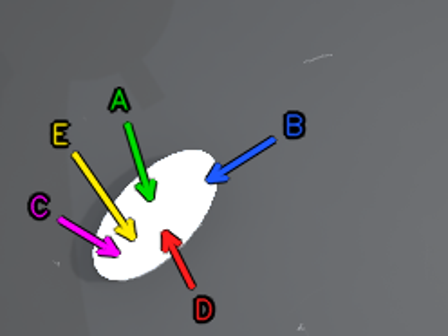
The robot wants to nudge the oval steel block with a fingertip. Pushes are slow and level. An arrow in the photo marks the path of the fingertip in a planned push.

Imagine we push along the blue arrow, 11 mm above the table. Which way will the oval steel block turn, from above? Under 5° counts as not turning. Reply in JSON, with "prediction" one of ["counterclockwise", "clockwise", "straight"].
{"prediction": "straight"}
